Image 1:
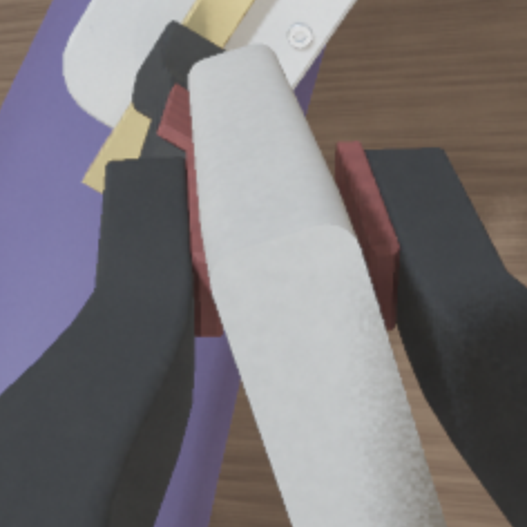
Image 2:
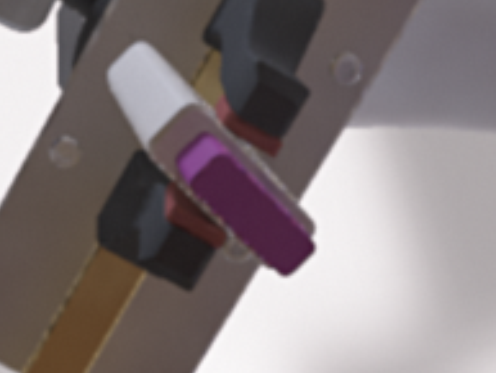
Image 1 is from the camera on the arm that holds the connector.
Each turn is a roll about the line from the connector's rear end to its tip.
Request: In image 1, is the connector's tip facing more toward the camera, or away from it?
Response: away
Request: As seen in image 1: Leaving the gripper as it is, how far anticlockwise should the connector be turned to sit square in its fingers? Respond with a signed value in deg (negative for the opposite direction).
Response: -16
